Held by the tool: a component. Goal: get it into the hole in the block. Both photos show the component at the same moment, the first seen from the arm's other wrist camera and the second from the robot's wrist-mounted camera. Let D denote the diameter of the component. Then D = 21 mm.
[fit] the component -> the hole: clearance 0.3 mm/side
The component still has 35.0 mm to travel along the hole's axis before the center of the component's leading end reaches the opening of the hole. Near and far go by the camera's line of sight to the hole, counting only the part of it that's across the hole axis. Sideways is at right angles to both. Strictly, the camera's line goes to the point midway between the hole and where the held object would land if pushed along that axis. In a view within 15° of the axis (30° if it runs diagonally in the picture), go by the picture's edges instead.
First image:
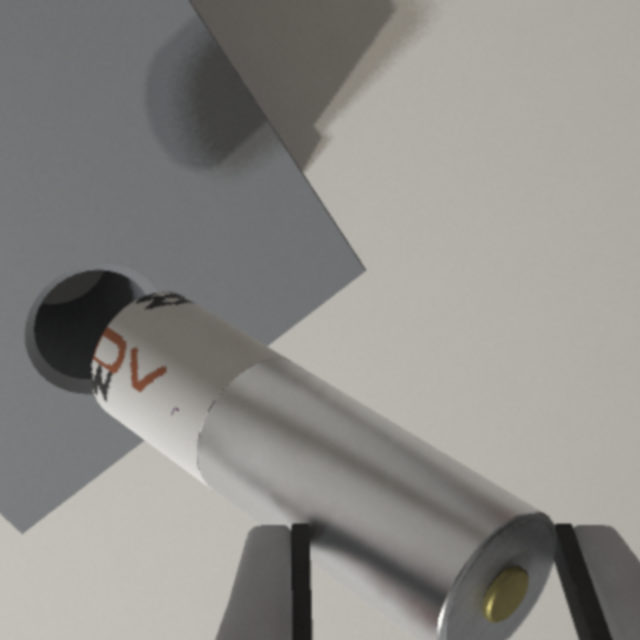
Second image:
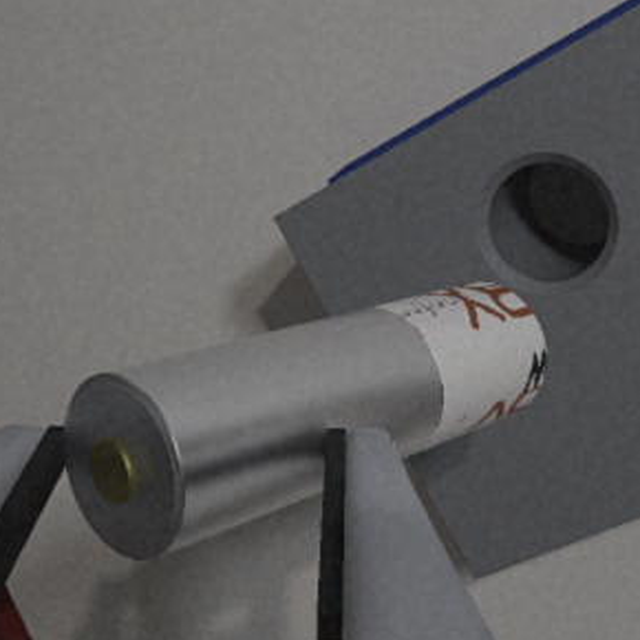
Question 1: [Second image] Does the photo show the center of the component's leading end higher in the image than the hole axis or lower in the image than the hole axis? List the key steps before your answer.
Tip at (489, 349), hole at (545, 225)
Gap along the axis ≈ 35.0 mm
Pushed straight in, it lands at (537, 293)
Its miss has a component of 68.6 px toward the bottom of the picture
Scale that way ≈ 5.51 px/mm
Offset = 68.6 / 5.51 = 12.5 mm
Answer: lower
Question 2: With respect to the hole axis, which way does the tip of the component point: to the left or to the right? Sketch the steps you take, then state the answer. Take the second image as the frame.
Tip at (489, 349)
50 mm back along its center line: (251, 425)
If it were straight, that would be at (380, 474)
The difference has a component of 140.1 px to the left
At about 7.94 px/mm, that's 140.1 / 7.94 = 17.6 mm
Its rear end leans asin(17.6 / 50) = 21° that way, so its tip points to the right
Answer: right
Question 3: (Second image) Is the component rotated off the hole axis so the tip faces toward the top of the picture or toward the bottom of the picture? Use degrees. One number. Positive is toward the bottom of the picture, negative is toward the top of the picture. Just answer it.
3
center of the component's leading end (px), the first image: (148, 355)
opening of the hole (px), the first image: (96, 330)
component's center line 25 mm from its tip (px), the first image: (254, 426)
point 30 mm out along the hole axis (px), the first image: (140, 411)
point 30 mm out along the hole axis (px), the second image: (504, 262)
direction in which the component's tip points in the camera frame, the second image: [0.65, -0.17, 0.74]
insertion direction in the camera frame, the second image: [0.34, -0.27, 0.90]
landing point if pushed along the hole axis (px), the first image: (94, 265)
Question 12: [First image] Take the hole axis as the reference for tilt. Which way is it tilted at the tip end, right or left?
left
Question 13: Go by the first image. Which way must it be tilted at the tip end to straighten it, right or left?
right
